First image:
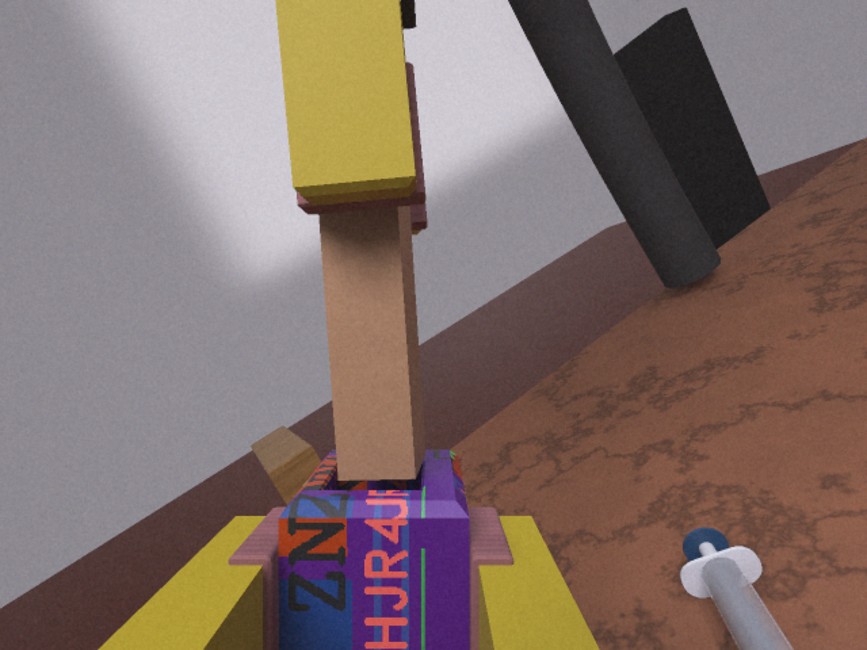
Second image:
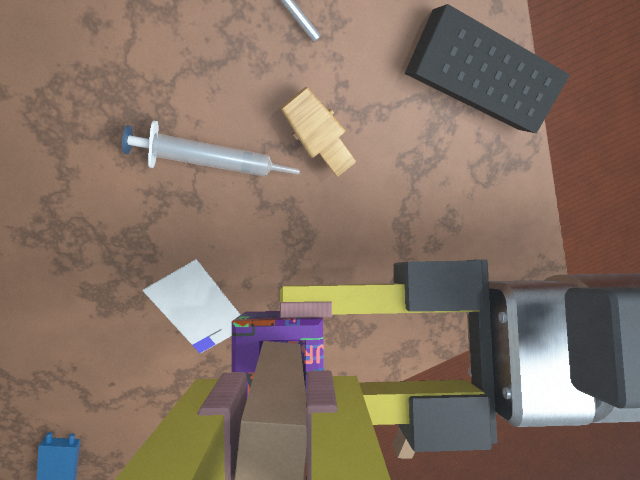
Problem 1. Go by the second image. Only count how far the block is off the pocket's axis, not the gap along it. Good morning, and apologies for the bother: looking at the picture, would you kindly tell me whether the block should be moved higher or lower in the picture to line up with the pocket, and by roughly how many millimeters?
Lower, by 1.7 mm
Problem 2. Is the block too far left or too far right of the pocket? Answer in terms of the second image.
left
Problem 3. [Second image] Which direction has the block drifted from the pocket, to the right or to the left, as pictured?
It has drifted to the left.
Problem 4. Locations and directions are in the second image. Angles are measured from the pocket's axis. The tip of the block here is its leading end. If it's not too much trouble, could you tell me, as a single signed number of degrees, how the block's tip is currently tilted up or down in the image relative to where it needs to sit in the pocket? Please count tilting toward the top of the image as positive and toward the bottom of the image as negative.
+4°
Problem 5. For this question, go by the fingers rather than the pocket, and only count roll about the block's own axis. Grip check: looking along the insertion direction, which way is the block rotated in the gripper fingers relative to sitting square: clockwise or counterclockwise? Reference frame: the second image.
Clockwise
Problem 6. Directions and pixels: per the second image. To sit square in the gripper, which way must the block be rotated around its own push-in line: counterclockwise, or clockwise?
It must be rotated counterclockwise, by 7 degrees.
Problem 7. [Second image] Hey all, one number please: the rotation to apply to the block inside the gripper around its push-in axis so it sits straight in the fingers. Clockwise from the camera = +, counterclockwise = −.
-7°
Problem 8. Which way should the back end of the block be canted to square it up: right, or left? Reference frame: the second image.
It should be canted left.
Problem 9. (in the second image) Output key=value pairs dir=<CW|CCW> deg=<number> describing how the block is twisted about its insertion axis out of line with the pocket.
dir=CW deg=7
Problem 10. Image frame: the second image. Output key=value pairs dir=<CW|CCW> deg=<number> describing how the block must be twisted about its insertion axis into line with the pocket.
dir=CCW deg=7
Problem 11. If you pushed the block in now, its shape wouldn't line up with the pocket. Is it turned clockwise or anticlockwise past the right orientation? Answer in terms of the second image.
It's turned clockwise past it.
